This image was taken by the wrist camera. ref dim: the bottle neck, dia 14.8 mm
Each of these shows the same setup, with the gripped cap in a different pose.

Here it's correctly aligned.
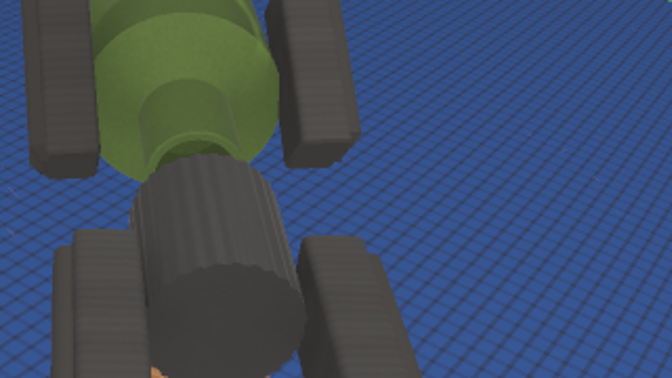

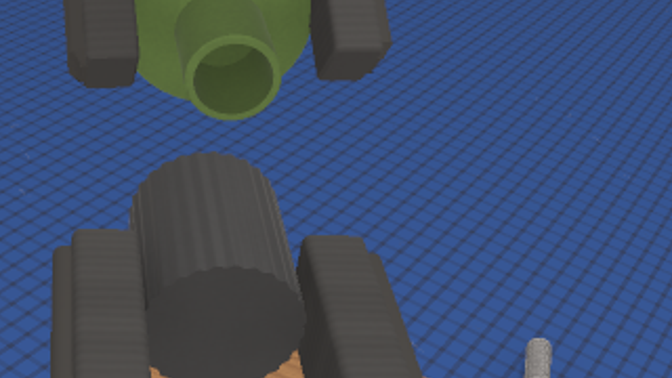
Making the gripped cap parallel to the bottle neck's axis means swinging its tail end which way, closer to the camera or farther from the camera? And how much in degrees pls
0°
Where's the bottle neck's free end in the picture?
[233, 79]

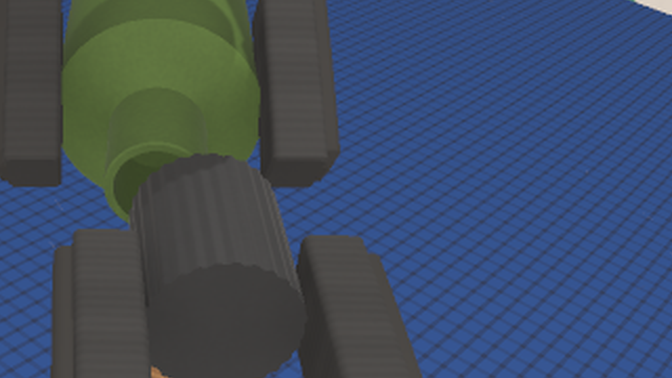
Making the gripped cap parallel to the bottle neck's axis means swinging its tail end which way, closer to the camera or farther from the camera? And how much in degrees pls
1° closer
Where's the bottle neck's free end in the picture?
[156, 188]

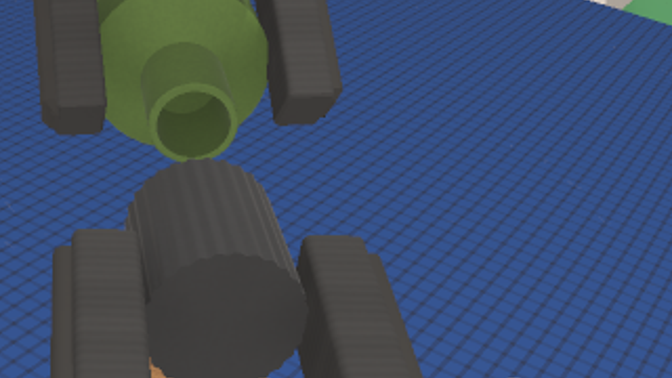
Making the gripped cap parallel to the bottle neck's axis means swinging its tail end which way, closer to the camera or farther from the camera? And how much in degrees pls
3° farther
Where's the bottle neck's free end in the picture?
[193, 124]
